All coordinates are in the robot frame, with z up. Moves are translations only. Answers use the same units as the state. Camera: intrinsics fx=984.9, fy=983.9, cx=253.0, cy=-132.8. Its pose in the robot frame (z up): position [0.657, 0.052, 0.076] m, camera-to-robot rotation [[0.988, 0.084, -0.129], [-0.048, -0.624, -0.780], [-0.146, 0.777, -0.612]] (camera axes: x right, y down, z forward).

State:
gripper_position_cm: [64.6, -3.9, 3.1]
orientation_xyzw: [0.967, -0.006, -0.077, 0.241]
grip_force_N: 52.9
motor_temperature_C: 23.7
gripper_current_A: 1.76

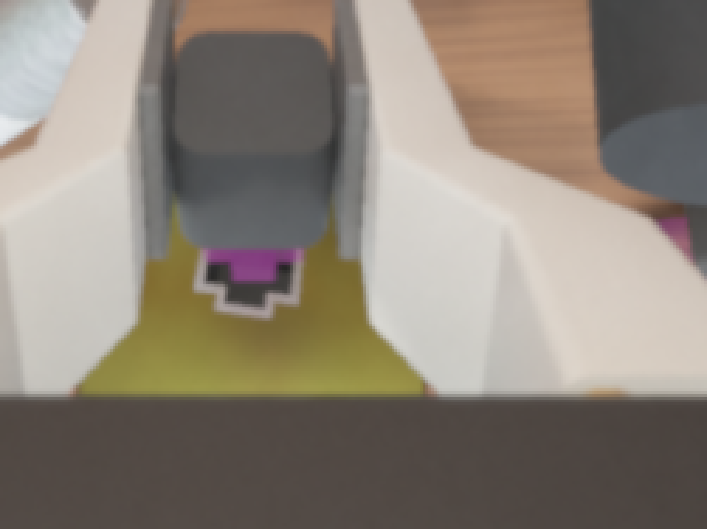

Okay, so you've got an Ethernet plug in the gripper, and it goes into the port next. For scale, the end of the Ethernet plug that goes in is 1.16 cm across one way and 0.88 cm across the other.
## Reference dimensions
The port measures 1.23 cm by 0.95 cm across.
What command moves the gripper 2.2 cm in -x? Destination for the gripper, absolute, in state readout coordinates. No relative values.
[62.4, -3.9, 3.1]

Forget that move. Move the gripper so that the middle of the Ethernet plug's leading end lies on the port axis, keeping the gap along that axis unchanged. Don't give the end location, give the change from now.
[-0.2, 0.0, -0.3]
